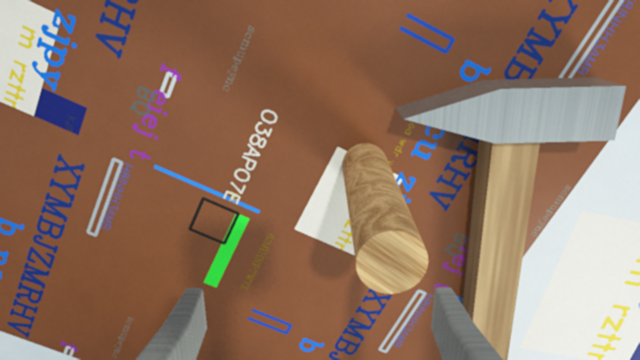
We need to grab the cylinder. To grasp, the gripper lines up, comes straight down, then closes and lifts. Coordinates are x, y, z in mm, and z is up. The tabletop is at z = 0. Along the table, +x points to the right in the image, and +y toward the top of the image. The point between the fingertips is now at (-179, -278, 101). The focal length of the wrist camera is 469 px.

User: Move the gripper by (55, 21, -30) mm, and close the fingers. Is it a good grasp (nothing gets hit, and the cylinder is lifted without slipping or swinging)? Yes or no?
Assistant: No

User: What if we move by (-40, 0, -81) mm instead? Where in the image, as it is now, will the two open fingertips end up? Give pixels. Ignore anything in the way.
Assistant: (159, 203) and (309, 203)

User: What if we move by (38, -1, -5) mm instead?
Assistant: (327, 302) and (546, 302)
